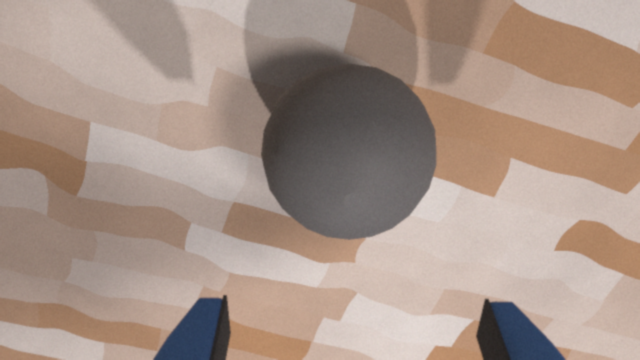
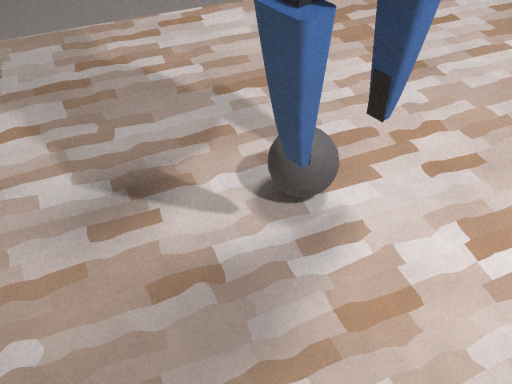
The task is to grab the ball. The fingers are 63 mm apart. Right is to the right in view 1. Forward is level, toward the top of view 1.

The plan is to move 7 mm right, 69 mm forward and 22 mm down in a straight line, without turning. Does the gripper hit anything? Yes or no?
No
